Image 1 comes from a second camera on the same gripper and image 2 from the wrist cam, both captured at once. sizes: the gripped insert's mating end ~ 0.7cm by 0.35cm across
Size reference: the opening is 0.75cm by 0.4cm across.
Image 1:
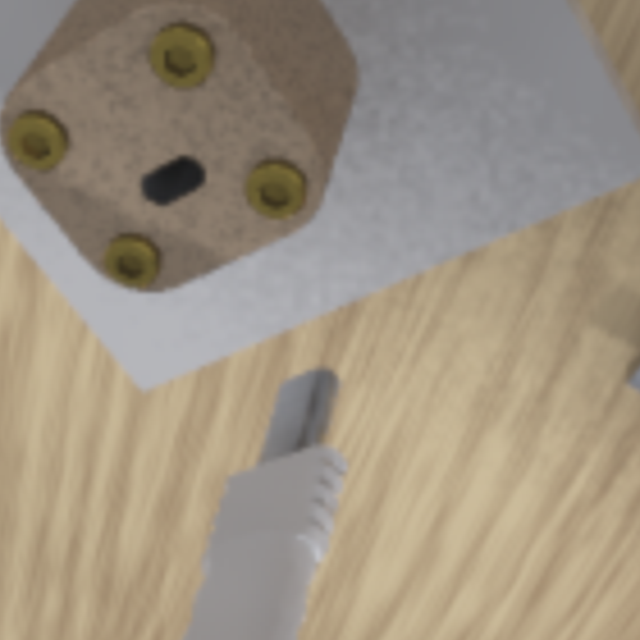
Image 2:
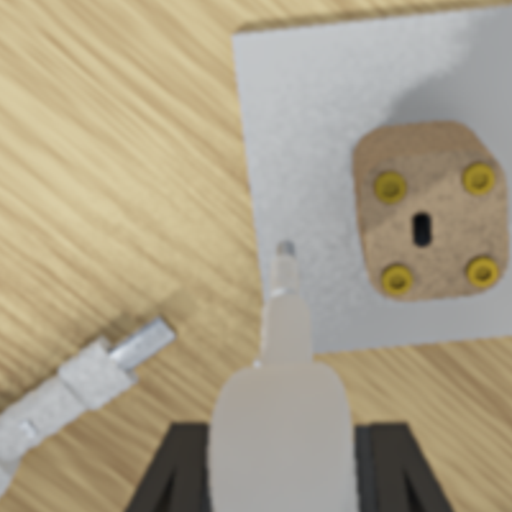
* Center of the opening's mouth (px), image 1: (172, 181)
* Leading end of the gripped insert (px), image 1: (310, 384)
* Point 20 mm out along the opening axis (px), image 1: (118, 295)
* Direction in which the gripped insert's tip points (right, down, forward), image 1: [0.24, -0.63, 0.74]
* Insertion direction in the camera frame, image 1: [0.24, -0.63, 0.74]
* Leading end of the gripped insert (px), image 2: (286, 257)
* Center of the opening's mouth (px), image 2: (422, 229)
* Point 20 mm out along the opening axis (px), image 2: (440, 274)
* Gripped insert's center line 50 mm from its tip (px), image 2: (287, 413)
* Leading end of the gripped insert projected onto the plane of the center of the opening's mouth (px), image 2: (286, 248)
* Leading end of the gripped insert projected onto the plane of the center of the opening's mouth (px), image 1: (316, 360)
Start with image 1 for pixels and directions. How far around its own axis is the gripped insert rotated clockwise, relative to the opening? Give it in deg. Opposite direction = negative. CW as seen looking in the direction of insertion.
1
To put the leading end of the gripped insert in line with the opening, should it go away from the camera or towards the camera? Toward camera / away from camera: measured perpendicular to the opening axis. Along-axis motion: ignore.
Towards
